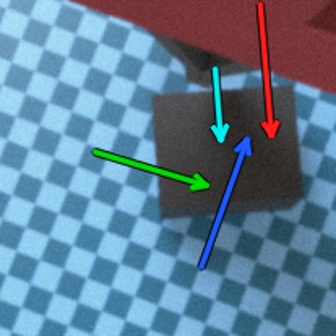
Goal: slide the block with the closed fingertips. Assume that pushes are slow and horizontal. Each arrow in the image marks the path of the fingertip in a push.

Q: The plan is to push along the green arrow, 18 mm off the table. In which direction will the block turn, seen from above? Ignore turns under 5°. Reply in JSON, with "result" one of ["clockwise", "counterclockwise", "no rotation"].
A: {"result": "counterclockwise"}
